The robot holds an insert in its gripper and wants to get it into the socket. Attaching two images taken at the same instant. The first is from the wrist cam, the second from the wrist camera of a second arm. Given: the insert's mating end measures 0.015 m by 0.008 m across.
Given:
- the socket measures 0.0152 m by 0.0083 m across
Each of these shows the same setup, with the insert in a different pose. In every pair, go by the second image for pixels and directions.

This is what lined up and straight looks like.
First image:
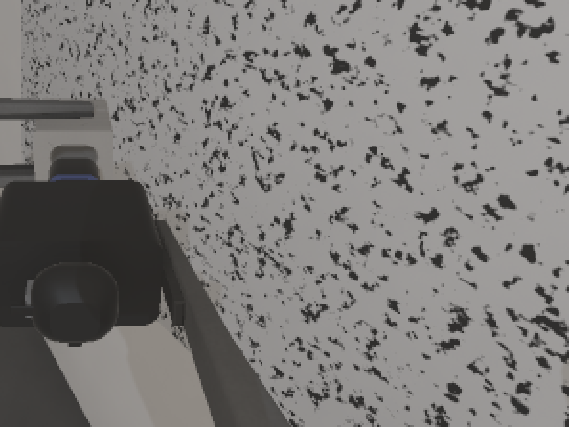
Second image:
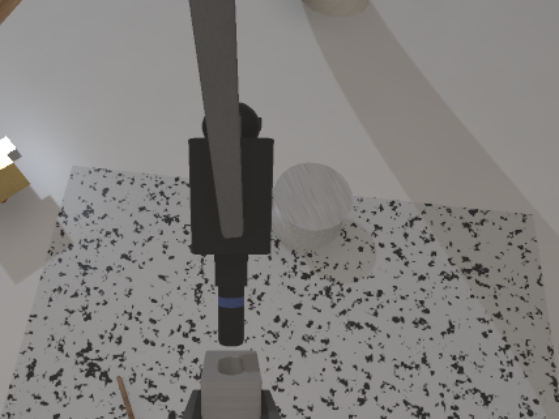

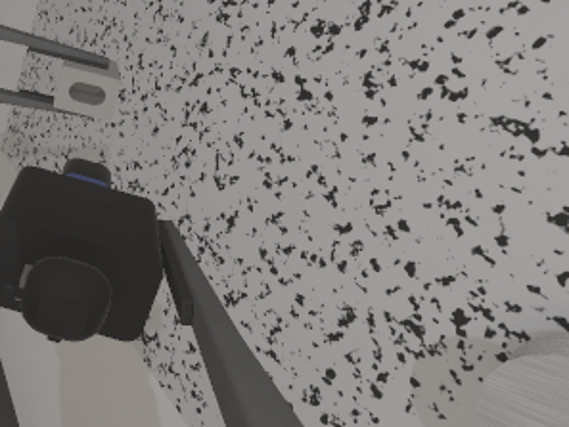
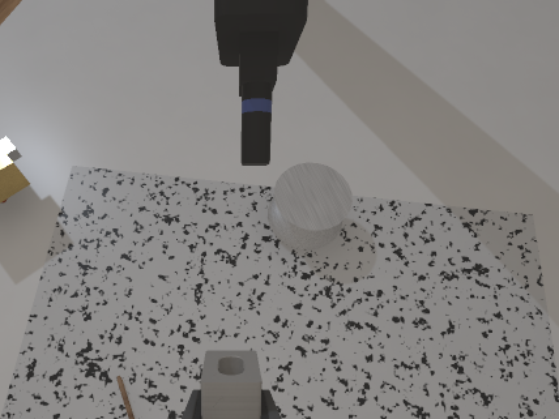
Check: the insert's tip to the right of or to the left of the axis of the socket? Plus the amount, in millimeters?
Right, 7 mm

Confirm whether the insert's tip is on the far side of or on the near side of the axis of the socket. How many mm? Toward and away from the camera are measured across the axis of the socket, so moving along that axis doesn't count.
Far side, 2 mm

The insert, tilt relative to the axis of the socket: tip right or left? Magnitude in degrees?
0°
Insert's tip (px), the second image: (255,164)
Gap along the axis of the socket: 62 mm

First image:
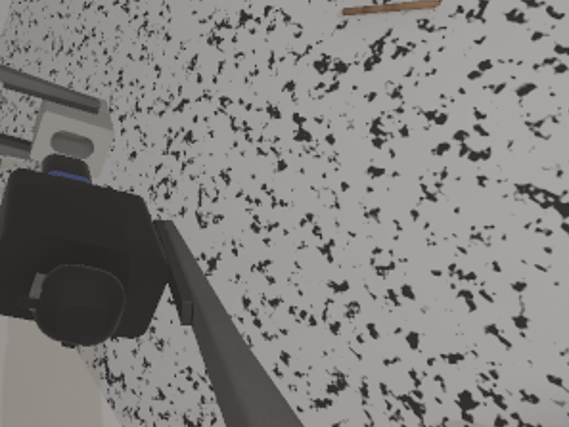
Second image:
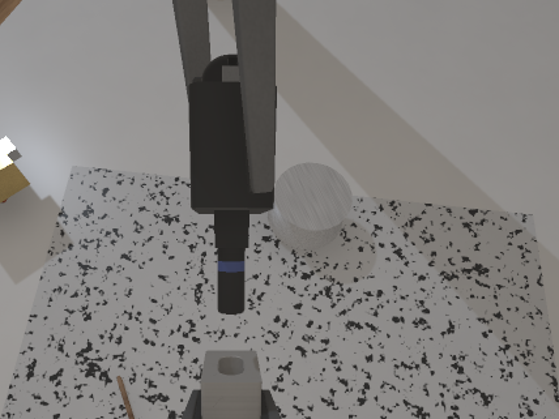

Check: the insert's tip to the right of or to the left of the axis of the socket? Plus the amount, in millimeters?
0 mm

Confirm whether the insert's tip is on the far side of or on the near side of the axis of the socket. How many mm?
Near side, 3 mm

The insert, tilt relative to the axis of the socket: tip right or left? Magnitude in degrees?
0°
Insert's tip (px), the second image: (230,309)
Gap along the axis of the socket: 20 mm

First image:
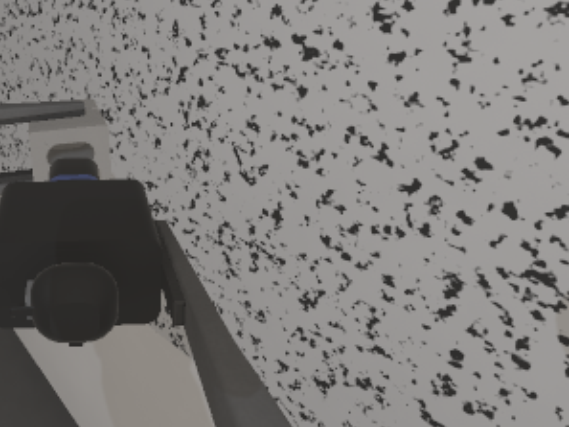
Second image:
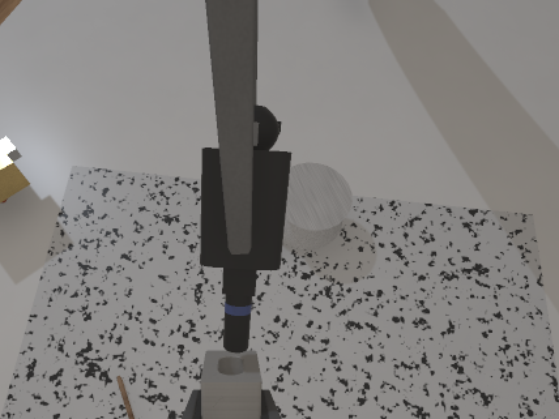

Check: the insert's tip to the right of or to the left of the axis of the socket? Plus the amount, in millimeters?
Right, 2 mm

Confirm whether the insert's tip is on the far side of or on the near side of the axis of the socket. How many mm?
0 mm

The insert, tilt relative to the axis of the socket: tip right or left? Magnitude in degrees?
Left, 3°
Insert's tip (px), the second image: (236,342)
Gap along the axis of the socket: 8 mm

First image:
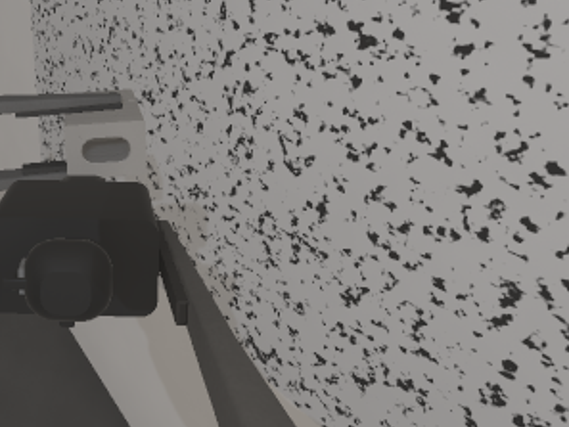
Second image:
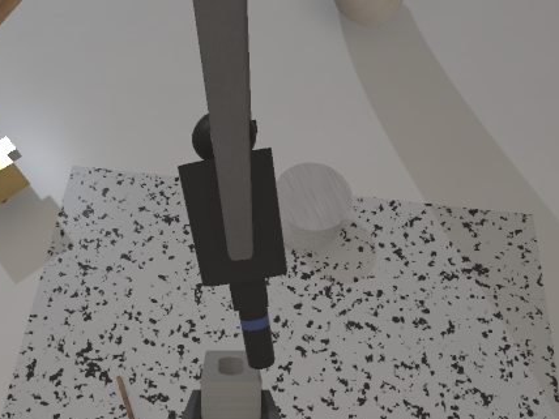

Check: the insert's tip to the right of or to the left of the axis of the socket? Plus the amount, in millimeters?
Right, 10 mm

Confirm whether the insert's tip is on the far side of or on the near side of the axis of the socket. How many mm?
Near side, 7 mm

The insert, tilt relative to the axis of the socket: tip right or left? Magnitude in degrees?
Right, 10°
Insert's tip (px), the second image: (261,357)
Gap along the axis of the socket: 6 mm
